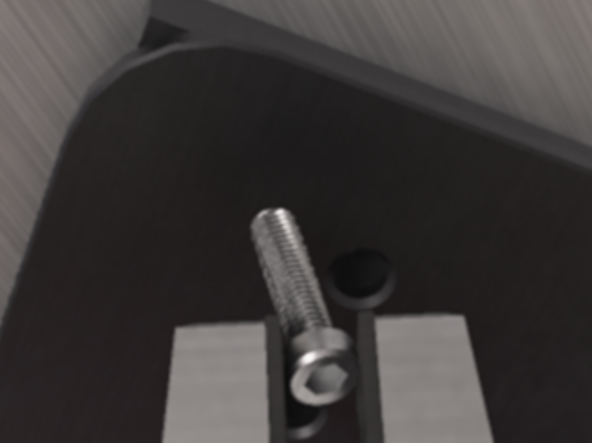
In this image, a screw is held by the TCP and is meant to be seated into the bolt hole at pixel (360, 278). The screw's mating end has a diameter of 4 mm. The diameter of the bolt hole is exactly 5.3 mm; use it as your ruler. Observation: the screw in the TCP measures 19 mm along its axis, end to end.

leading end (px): (272, 225)
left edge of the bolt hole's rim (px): (332, 281)
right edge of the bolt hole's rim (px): (388, 276)
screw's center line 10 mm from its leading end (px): (299, 303)
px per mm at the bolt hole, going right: 10.7
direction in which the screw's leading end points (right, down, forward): [-0.24, -0.74, 0.63]
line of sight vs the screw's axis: 42.5°
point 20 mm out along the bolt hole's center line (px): (375, 403)
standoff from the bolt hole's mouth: 6.6 mm
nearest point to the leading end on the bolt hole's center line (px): (365, 316)
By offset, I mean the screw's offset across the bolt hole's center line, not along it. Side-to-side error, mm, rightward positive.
-7.5 mm
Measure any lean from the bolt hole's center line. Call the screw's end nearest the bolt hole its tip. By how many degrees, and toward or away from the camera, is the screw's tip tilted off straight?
12.8 degrees, toward the camera.
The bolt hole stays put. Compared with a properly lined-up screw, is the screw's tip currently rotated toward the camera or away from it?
The tip is rotated 12.8° toward the camera.
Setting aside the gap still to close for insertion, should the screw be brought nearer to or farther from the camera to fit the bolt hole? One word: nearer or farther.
farther
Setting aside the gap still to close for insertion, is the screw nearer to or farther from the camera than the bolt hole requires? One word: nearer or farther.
nearer
